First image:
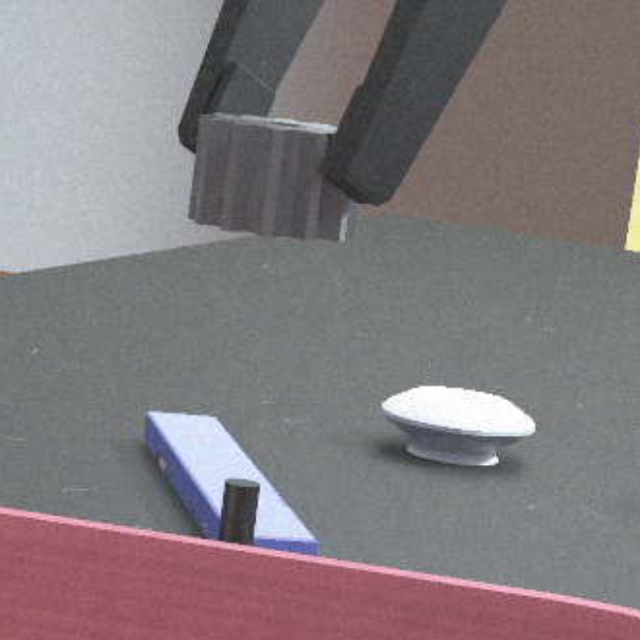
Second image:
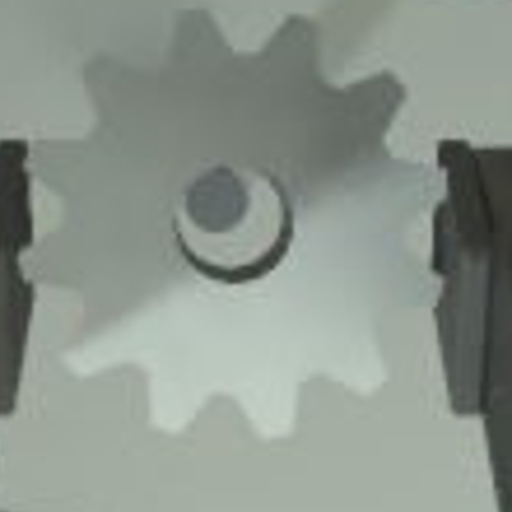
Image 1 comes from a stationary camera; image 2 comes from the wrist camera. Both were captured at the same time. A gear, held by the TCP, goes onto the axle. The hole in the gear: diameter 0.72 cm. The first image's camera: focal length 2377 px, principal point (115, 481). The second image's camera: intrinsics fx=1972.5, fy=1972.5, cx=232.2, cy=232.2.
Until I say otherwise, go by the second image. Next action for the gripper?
It's lined up and straight, so push it straight on.

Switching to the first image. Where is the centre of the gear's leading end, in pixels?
(270, 228)

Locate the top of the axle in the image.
(242, 482)

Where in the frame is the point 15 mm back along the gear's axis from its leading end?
(282, 133)

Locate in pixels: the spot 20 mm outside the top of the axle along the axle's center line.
(257, 361)

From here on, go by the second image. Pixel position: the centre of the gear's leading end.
(229, 215)

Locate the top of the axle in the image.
(216, 200)

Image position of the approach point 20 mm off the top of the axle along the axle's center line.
(219, 208)

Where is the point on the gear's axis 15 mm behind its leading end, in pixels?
(233, 223)

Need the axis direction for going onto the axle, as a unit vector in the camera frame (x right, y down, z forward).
[-0.02, -0.05, 1.00]

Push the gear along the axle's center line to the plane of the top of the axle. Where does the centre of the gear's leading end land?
(221, 198)

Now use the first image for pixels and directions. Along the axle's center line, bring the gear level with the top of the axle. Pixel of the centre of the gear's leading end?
(239, 482)

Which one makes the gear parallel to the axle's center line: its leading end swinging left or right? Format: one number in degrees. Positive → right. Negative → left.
0
